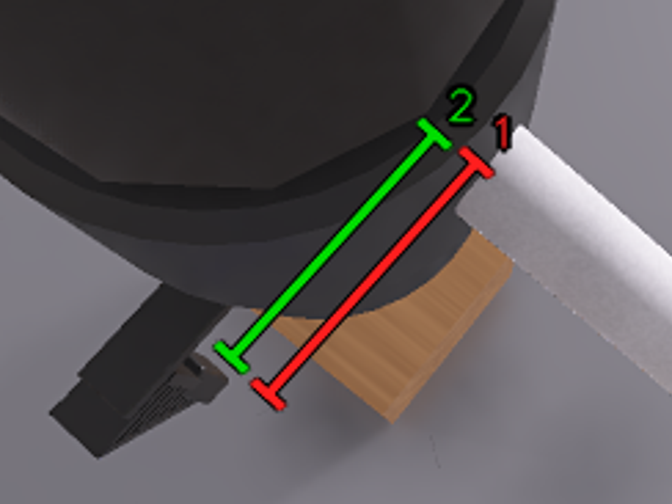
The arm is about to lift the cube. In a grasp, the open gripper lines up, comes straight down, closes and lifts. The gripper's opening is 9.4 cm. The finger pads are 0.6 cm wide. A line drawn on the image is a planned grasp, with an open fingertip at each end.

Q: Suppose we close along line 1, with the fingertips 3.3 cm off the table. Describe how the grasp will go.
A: It's held firmly, and lifts cleanly.
